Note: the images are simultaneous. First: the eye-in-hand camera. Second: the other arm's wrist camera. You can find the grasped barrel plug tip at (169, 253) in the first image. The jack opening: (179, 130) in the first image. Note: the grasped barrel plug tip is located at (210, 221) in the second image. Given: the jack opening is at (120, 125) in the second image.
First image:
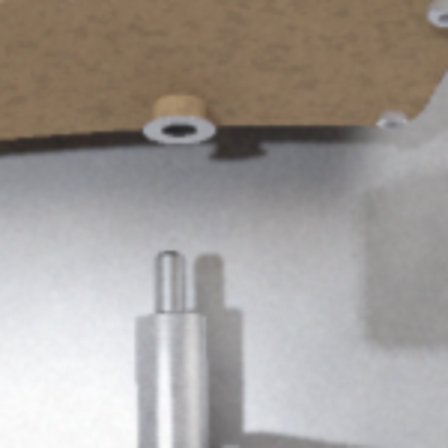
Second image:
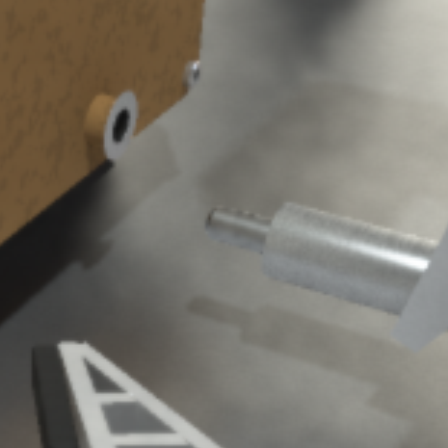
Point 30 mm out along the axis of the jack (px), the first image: (181, 314)
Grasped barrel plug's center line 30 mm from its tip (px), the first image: (172, 433)
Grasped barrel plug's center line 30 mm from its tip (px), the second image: (401, 274)
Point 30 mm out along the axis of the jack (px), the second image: (300, 171)
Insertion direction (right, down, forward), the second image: [-0.82, -0.28, 0.50]
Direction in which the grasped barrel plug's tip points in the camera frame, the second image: [-0.82, -0.28, 0.50]
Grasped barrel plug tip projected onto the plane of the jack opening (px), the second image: (109, 192)
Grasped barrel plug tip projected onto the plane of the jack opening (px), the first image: (169, 155)
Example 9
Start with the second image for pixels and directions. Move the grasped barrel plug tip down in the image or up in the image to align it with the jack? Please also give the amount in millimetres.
Up, 10.8 mm
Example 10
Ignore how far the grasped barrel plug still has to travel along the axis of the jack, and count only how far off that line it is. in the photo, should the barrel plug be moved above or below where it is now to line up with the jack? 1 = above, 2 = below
1
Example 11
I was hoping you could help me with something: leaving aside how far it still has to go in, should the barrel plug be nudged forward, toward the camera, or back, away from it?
forward
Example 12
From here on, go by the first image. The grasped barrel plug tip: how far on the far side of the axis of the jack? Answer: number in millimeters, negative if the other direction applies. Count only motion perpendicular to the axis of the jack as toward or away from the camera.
11.1
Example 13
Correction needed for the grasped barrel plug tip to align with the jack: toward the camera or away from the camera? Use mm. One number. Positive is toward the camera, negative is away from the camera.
11.1
